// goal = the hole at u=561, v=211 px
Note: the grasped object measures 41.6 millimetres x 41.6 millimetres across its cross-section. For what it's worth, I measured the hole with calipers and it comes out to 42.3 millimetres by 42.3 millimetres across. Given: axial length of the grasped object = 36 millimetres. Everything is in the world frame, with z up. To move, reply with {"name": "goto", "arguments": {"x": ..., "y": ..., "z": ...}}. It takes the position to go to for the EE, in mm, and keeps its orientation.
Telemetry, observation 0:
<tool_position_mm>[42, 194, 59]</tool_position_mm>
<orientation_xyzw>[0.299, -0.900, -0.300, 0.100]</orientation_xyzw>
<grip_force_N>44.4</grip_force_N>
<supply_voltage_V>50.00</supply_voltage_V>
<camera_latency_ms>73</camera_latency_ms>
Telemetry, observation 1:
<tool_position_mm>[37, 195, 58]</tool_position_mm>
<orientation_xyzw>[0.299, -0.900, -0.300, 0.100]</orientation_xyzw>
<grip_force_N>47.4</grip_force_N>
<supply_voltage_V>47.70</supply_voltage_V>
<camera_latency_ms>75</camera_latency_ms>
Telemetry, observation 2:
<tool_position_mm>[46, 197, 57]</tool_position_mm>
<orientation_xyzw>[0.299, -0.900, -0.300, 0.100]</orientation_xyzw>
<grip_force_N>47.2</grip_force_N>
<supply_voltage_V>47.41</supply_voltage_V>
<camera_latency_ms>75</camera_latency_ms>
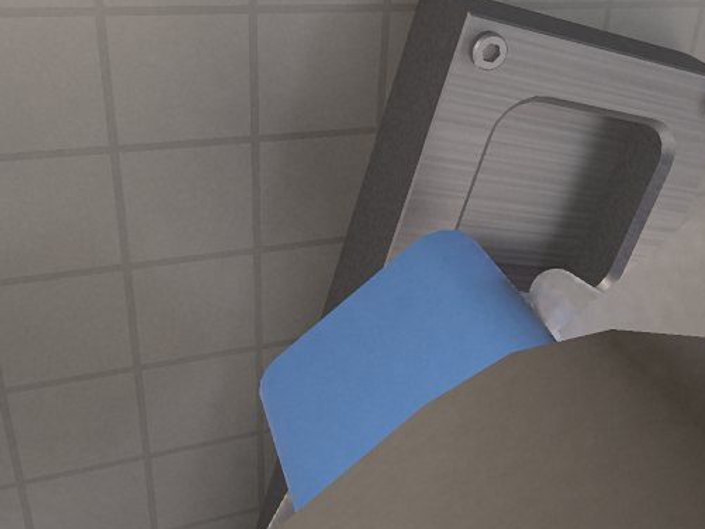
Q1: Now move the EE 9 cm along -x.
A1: {"name": "goto", "arguments": {"x": -44, "y": 197, "z": 57}}
